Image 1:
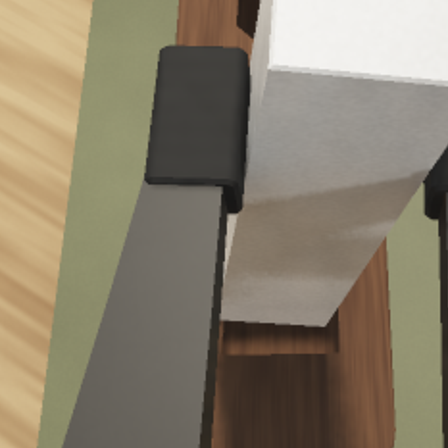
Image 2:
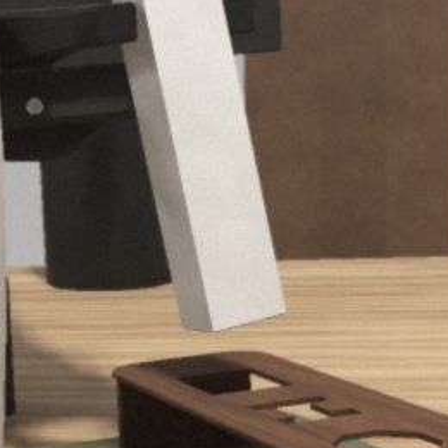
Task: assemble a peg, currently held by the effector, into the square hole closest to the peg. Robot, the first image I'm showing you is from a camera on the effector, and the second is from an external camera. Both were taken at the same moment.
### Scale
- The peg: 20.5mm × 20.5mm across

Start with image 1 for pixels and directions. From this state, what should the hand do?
Tilt the peg's rear end 7.0° left and 8.0° away from the camera, pivoting on its tip. Turn it 2.4° counterclockwise, as seen from its rear end. Then push it straight in.
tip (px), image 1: (273, 270)
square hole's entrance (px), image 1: (281, 297)
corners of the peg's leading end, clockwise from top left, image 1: (224, 214), (328, 222), (324, 327), (215, 320)
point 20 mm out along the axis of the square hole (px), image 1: (277, 260)
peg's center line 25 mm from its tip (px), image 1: (287, 232)
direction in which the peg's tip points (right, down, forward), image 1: [-0.15, 0.41, 0.90]
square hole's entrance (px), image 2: (232, 381)
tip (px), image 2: (233, 321)
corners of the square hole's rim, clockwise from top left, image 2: (172, 378), (250, 368), (294, 384), (212, 395)
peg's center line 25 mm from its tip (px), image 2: (214, 229)
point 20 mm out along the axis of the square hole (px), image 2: (230, 307)
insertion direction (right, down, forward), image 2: [0.07, 0.97, 0.21]
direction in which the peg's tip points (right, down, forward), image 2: [0.23, 0.96, 0.12]
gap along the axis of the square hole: 15.9 mm
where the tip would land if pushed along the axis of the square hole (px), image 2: (234, 380)
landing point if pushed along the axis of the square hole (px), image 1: (276, 299)
